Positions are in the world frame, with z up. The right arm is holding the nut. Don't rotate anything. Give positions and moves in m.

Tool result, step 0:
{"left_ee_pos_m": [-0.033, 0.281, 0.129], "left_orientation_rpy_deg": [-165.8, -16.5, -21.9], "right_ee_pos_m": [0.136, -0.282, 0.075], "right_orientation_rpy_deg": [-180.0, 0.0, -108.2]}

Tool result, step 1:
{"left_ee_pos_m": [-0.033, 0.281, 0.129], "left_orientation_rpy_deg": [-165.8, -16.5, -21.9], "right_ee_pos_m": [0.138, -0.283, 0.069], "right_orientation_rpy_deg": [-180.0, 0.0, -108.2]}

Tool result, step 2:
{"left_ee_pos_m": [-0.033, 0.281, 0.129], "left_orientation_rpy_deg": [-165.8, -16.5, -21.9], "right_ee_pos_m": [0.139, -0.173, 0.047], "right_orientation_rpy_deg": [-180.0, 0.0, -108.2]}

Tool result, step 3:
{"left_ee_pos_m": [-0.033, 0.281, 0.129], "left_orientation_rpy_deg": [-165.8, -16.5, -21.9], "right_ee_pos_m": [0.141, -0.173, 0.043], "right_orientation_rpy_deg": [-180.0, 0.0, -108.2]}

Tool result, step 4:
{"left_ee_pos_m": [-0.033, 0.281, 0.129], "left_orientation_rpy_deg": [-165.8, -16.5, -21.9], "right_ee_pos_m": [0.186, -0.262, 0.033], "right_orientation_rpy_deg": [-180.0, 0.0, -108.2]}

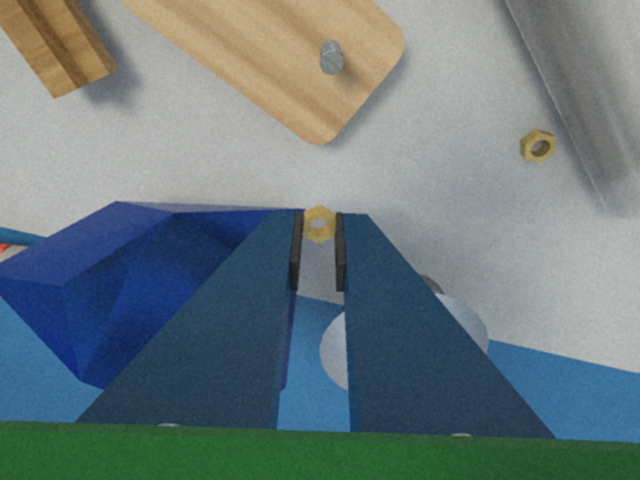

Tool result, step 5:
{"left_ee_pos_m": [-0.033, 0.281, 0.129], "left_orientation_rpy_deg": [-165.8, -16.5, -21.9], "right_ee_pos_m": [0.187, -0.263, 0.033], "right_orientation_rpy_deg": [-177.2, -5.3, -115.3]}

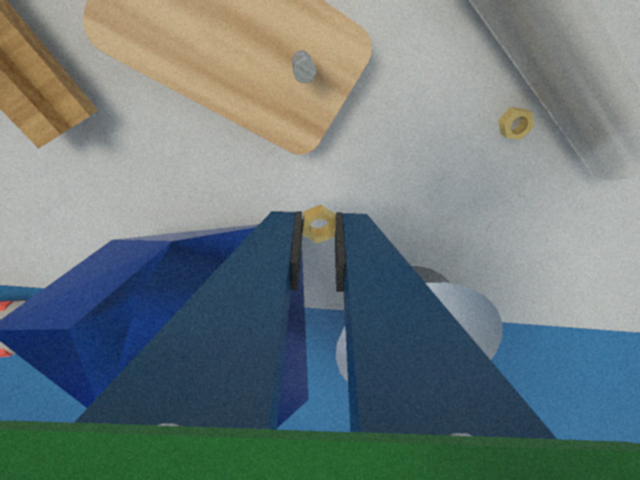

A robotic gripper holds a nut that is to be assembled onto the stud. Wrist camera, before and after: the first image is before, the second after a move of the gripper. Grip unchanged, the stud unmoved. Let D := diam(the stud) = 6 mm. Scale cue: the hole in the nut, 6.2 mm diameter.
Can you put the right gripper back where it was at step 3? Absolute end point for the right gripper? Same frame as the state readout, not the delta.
[0.141, -0.173, 0.043]

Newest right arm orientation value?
[-177.2, -5.3, -115.3]
